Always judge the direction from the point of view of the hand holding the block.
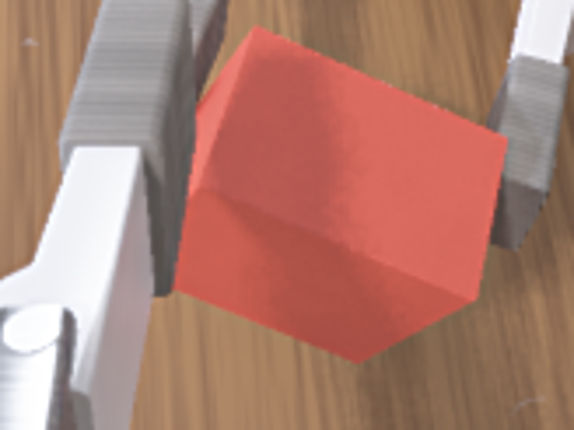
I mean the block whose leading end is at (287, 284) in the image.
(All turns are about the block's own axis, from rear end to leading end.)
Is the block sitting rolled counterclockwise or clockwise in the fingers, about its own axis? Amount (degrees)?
counterclockwise, 16°
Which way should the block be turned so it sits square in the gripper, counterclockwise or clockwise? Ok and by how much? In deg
clockwise, 16°
